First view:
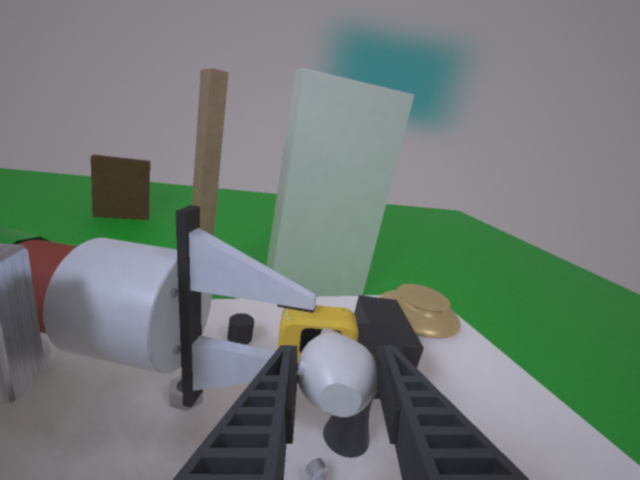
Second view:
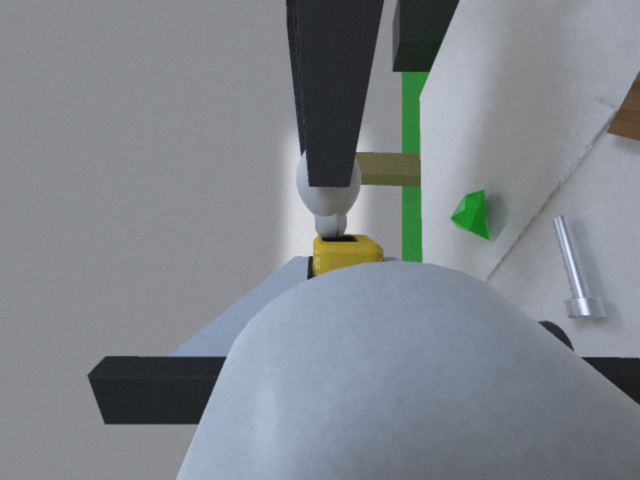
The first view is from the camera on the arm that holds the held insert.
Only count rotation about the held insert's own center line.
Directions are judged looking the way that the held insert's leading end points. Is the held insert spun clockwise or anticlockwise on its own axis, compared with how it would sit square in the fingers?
Clockwise
